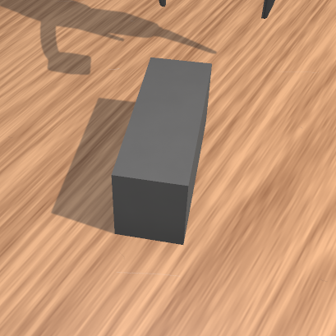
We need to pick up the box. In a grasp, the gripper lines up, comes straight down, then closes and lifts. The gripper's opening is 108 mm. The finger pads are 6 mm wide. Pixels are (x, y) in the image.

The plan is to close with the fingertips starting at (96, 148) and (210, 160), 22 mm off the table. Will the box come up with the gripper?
Yes
